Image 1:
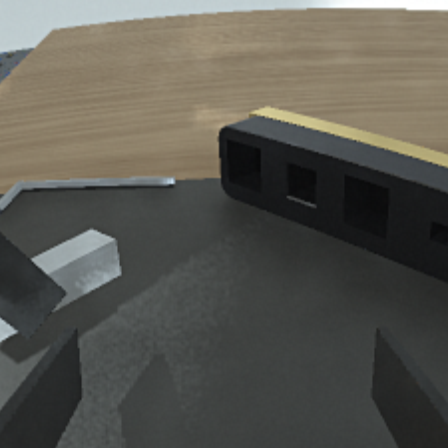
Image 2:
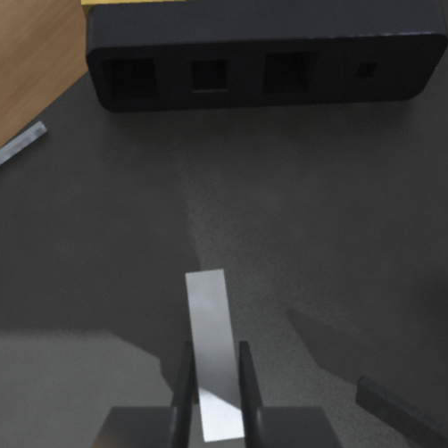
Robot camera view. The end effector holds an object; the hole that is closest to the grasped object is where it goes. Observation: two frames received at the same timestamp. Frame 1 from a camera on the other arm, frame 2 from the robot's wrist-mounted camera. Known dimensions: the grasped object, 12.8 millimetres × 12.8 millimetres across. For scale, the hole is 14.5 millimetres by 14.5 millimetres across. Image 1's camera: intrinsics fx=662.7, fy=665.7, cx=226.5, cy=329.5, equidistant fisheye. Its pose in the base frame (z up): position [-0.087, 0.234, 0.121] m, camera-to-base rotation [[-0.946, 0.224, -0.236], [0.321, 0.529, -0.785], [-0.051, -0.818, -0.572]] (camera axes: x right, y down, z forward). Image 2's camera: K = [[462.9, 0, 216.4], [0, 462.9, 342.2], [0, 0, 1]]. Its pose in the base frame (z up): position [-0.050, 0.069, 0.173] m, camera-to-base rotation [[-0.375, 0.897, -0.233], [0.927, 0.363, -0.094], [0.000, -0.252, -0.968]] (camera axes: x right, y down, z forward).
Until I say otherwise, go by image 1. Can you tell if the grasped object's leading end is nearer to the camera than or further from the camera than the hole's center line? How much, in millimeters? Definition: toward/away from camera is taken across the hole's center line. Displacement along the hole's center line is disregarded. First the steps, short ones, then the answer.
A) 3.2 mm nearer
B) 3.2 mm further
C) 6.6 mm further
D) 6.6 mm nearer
Image 1: leading end at (106, 251), hole at (300, 184)
Image 2: leading end at (204, 278), hole at (210, 76)
Let g be the gap along the axis, d the offset away from image 1's camera, and s the offset downward in image 1
s ≈ -6.5 mm
In image 1 it looks 65.7 mm out along the axis: 0.71 g + 0.7 d + 0.01 s = 65.7
In image 2 it looks -6.0 mm across the axis (right is positive): -0.87 d + 0.49 s = -6.0
Solving: g = 89.4 mm, d = 3.2 mm
Answer: B
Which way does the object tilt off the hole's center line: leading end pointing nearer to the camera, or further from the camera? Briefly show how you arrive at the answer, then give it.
If it were straight, the object would be seen about 63° from end-on
It's seen about 60° from end-on
Its rear end leans 63 - 60 = 3° nearer to the camera, so its leading end points further from the camera
Answer: further
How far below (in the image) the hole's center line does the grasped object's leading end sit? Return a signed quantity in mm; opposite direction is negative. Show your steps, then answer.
Leading end at (106, 251), hole at (300, 184)
Gap along the axis ≈ 89.0 mm
Pushed straight in, it lands at (288, 171)
Its miss has a component of 16.1 px toward the top of the picture
Scale that way ≈ 2.49 px/mm
Offset = 16.1 / 2.49 = 6.5 mm
Answer: -6.5
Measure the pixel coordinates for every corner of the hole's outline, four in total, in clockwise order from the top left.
(286, 163), (314, 171), (314, 205), (287, 196)
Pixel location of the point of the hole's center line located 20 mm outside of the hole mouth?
(266, 199)
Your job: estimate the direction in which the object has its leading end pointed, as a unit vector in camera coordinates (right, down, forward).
[0.67, -0.45, 0.59]
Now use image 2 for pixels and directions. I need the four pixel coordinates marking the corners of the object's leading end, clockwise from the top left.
(185, 273), (223, 269), (222, 283), (187, 287)
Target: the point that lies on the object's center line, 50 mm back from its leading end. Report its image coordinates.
(222, 422)
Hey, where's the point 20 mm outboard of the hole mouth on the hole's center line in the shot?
(212, 118)
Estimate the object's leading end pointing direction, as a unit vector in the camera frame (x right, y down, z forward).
[-0.12, -0.96, 0.25]
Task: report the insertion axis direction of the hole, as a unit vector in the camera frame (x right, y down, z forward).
[-0.05, -0.97, 0.25]
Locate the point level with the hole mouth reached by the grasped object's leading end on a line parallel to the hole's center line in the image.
(194, 69)
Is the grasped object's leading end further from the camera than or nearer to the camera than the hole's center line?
nearer
